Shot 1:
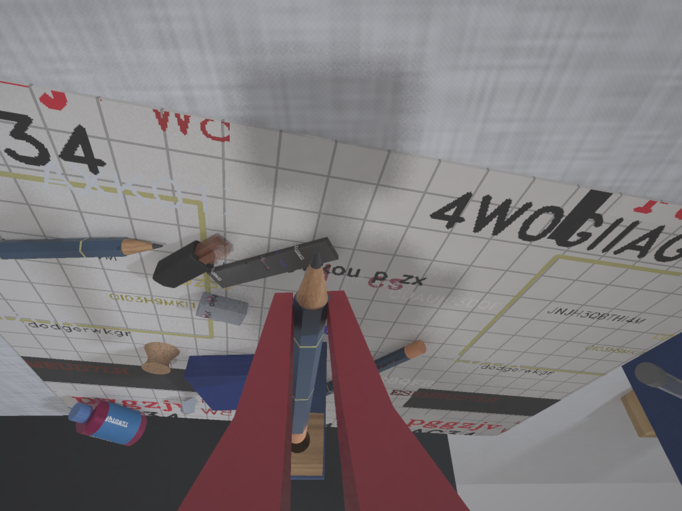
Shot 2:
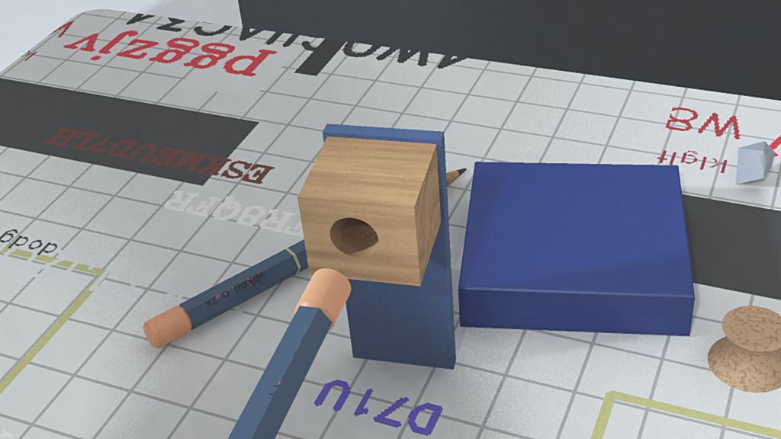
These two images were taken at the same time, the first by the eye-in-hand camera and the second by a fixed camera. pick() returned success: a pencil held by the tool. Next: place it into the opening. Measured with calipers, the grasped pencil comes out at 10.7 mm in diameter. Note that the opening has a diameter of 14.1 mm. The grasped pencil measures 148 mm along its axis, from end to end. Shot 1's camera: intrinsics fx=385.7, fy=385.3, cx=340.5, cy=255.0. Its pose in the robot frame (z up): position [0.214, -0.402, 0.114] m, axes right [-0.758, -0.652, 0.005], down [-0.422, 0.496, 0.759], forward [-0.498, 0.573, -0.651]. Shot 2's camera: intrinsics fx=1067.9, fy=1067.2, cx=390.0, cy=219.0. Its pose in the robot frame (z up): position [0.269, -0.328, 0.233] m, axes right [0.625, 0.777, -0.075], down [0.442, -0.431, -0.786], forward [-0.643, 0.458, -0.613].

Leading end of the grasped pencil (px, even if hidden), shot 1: (296, 433)
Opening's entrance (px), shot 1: (298, 440)
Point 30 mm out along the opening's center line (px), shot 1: (296, 423)
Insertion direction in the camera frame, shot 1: [-0.05, 0.65, 0.76]
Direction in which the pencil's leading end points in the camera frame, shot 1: [-0.12, 0.65, 0.75]
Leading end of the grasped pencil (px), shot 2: (333, 281)
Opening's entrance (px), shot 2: (354, 237)
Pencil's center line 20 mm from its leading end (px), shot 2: (305, 334)
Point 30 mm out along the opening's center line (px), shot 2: (324, 310)
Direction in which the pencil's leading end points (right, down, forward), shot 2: [0.30, -0.61, 0.73]
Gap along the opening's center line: 21.3 mm
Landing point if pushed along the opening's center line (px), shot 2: (353, 231)
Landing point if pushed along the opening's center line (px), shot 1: (297, 444)
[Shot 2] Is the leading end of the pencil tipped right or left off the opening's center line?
Right
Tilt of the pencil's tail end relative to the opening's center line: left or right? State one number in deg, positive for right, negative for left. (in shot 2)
-4
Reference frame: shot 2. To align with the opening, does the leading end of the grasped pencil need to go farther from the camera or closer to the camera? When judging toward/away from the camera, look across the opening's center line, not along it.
Farther
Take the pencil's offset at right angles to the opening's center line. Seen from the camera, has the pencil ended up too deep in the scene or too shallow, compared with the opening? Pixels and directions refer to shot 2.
Too shallow
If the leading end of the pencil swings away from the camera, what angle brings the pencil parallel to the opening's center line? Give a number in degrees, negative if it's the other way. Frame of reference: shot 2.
2
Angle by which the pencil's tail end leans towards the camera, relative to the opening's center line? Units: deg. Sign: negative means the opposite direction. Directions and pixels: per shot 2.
-2
